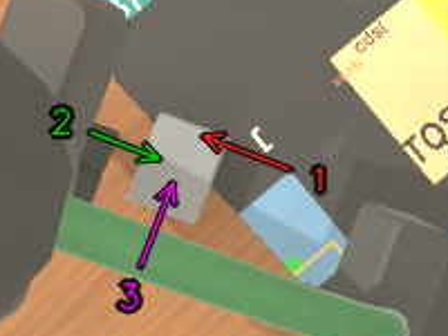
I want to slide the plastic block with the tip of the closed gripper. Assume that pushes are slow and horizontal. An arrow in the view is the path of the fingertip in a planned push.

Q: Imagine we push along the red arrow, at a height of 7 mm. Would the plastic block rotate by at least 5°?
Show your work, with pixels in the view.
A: The push goes from (290, 169) to (204, 136).
In the view, it goes mostly left.
The center of mass is at (178, 167).
The push's line passes above the center of mass.
Pushing left, above the center of mass, turns it counterclockwise.
Answer: Yes.
